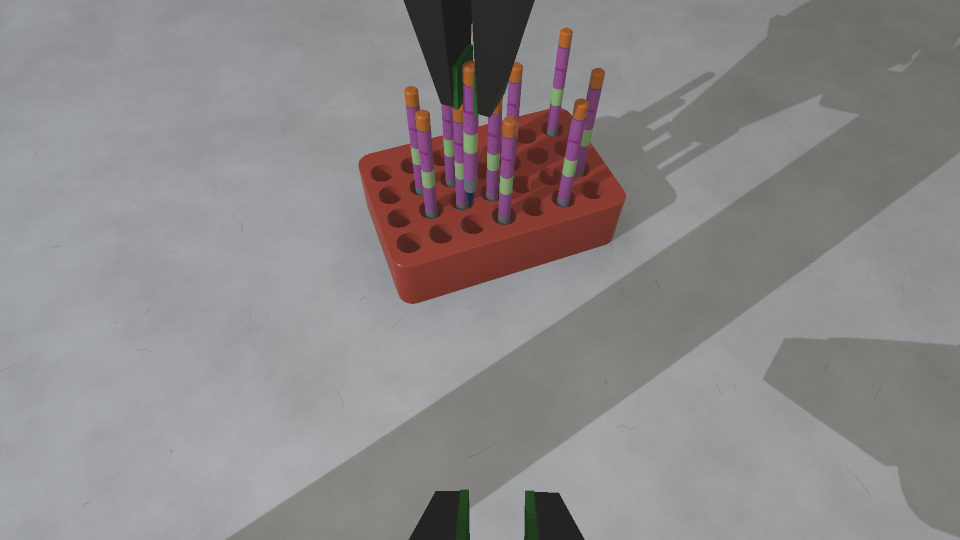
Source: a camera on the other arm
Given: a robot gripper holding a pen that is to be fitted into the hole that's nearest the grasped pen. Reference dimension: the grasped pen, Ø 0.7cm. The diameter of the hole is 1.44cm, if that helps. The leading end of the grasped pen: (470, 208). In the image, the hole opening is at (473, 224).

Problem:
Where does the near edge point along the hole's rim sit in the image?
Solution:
(473, 234)

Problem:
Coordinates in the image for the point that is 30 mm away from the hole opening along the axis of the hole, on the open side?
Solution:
(473, 187)

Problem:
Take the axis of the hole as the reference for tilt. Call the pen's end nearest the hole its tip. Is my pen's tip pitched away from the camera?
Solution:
Yes.

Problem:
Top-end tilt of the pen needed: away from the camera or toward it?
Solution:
The top end needs tilting 2° away from the camera.

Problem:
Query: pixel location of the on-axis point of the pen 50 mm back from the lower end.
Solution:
(470, 142)

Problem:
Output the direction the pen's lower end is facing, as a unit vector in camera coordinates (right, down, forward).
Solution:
[-0.02, 0.54, 0.84]

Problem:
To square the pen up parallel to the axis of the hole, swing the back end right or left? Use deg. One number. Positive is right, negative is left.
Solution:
0

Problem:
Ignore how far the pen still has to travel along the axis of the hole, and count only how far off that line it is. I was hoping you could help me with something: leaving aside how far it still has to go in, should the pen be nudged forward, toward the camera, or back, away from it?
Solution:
forward

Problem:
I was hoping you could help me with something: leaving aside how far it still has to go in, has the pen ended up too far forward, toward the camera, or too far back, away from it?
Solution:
back

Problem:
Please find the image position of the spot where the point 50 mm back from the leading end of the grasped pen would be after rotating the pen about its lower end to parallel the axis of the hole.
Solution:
(469, 139)

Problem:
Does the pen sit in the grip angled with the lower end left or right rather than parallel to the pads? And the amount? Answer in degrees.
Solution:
Left, 1°

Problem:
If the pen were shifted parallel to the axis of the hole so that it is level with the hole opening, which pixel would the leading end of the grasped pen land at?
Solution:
(470, 220)
